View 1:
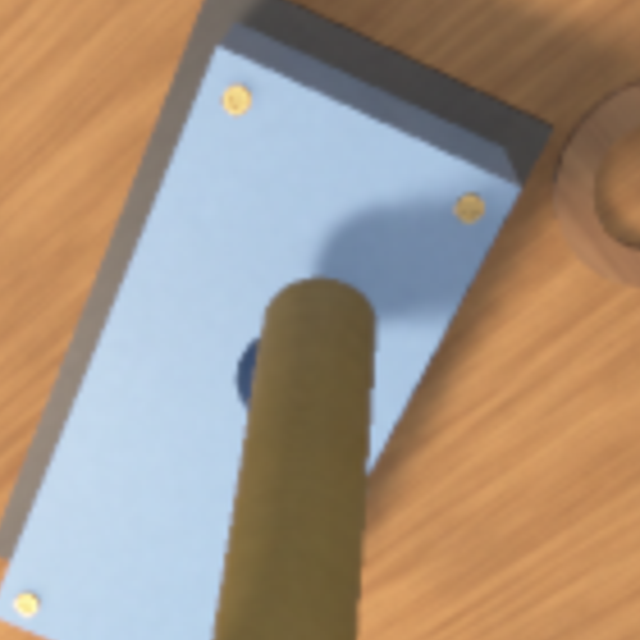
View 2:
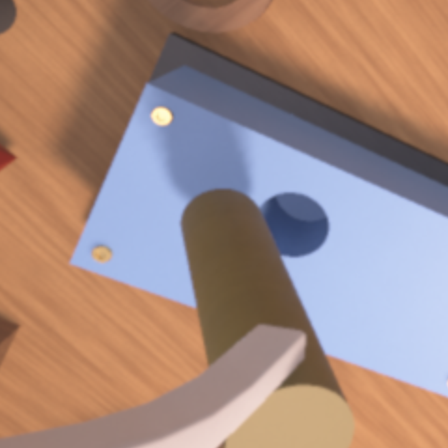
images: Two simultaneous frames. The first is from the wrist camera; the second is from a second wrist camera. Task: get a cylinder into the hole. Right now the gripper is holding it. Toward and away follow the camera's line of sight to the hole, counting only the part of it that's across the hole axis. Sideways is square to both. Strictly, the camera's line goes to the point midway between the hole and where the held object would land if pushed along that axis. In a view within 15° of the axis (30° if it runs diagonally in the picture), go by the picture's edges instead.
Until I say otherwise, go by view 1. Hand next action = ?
Tilt the cylinder's back end 17° closer to the camera, pivoting on its tip. Move the cylinder 3.5 mm left and 13.3 mm farther from the camera. Then guide it straight in.
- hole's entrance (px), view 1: x=290, y=379
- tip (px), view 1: x=319, y=327
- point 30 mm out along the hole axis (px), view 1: x=280, y=449
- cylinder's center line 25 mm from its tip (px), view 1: x=307, y=433
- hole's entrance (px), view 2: x=292, y=225
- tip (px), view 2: x=222, y=223
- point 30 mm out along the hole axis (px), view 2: x=271, y=268
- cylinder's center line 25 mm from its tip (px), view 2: x=235, y=263
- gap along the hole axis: 13.8 mm
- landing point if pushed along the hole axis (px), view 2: x=235, y=205
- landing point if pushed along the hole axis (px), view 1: x=322, y=300
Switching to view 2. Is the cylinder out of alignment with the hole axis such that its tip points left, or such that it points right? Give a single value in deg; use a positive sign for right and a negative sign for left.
-16
